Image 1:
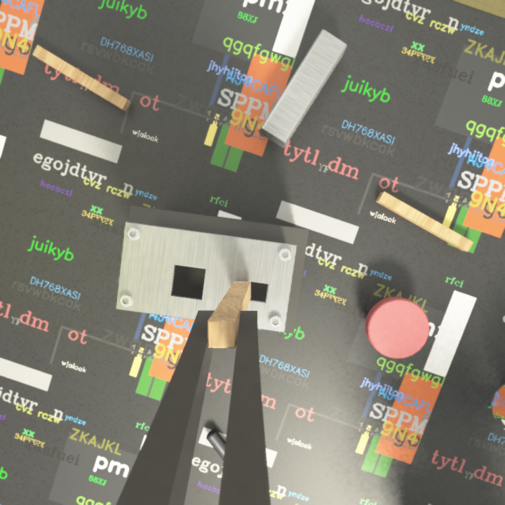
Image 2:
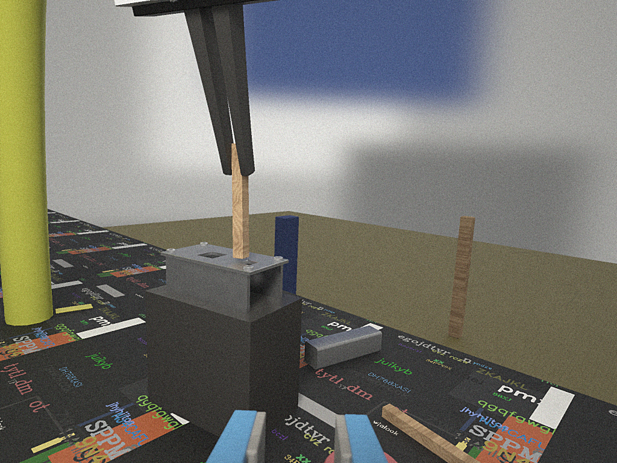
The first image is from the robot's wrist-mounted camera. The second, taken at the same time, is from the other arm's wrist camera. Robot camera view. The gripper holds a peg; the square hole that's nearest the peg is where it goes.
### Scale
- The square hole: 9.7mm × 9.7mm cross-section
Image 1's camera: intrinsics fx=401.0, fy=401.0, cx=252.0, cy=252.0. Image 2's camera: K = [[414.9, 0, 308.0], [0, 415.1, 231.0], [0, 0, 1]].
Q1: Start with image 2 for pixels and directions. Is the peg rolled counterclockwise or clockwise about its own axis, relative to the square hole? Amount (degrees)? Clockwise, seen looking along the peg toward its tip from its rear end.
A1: counterclockwise, 8 deg
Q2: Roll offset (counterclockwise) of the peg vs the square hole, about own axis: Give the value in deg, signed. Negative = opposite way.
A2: 8
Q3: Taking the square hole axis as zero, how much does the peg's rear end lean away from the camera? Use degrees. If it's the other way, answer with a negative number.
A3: 1
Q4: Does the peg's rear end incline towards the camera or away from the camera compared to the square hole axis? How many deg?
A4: away, 1 deg
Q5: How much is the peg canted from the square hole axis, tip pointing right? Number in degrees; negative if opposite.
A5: 1
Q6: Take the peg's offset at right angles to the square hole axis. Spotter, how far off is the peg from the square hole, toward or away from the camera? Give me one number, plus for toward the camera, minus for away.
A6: -6 mm
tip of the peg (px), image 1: (242, 289)
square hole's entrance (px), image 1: (257, 292)
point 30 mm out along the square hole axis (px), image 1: (256, 304)
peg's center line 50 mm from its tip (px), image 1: (232, 311)
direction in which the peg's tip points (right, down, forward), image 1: [0.05, -0.08, 1.00]
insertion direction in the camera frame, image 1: [0.03, -0.08, 1.00]
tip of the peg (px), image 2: (241, 257)
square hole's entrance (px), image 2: (248, 262)
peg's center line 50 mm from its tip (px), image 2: (240, 189)
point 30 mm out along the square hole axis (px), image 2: (249, 221)
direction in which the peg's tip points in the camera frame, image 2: [-0.02, 0.99, 0.16]
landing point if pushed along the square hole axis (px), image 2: (241, 260)
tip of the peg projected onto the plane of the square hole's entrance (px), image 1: (242, 288)
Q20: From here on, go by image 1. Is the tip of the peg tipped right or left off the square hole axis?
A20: right
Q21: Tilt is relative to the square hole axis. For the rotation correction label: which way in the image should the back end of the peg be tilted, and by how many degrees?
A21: Right, 2°
